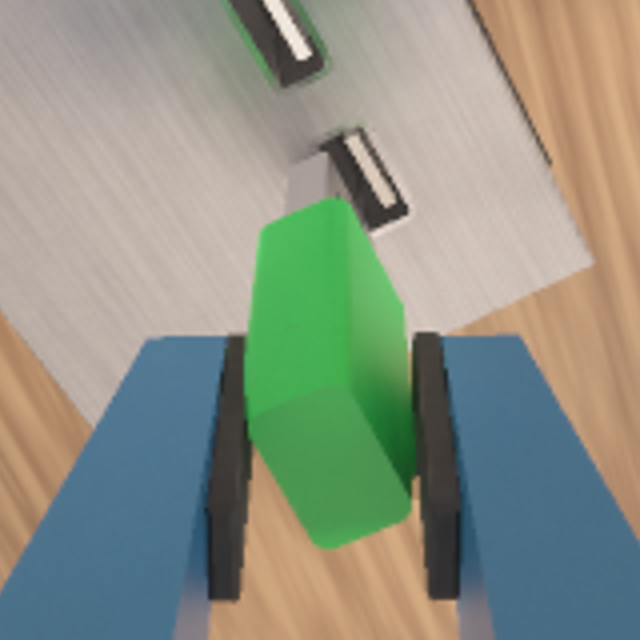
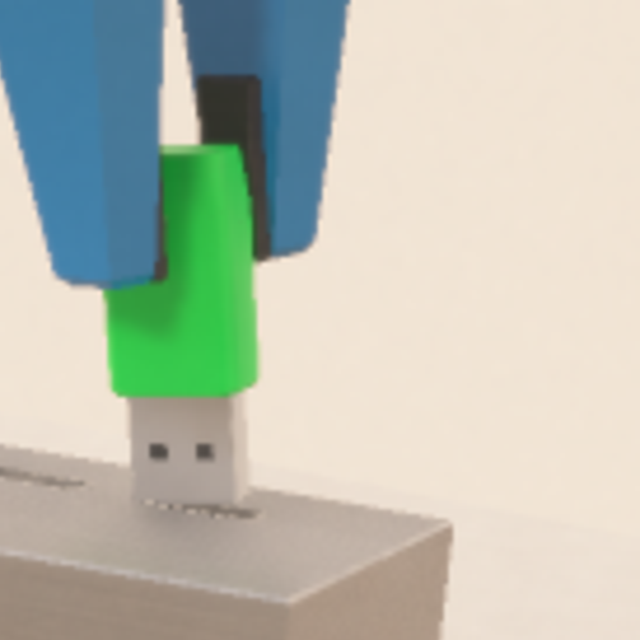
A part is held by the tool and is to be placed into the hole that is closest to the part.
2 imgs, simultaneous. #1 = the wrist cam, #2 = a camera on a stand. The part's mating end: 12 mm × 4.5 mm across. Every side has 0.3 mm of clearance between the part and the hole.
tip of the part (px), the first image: x=332, y=205
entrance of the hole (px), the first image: x=364, y=179
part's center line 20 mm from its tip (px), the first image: x=331, y=323
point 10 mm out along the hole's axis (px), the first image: x=379, y=240
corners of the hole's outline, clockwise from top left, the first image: x=315, y=145, x=360, y=123, x=411, y=212, x=367, y=233
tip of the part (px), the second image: x=192, y=500
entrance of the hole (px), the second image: x=201, y=507
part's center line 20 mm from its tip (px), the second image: x=181, y=315
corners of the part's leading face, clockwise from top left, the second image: x=132, y=503, x=147, y=495, x=251, y=496, x=237, y=504
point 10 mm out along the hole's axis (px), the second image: x=211, y=416
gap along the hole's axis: 1.4 mm
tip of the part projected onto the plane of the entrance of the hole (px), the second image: x=191, y=512
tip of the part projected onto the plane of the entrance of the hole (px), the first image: x=330, y=197
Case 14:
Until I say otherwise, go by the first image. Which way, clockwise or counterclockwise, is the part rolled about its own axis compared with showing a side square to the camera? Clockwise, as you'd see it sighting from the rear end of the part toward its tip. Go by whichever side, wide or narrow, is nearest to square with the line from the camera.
counterclockwise
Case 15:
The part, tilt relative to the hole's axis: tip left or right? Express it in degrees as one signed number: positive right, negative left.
5.6
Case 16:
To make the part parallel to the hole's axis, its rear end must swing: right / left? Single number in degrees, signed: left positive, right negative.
-5.6
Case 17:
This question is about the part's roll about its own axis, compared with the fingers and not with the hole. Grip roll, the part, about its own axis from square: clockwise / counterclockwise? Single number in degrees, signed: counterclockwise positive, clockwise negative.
25.7
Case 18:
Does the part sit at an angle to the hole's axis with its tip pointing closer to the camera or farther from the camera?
farther
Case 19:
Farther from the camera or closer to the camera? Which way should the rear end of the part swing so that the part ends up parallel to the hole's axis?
farther
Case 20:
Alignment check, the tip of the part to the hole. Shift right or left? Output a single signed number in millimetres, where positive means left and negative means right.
-3.8
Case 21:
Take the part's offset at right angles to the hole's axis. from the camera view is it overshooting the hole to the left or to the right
to the left
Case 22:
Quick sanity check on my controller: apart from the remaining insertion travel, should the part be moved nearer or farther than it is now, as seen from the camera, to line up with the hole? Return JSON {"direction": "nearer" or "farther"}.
{"direction": "nearer"}
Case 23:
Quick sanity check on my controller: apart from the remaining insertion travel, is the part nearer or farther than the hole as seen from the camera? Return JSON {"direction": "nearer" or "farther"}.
{"direction": "farther"}
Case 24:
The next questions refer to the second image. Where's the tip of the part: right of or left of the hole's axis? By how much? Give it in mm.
1.1 mm left
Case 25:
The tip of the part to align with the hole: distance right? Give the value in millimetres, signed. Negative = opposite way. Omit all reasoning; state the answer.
1.1
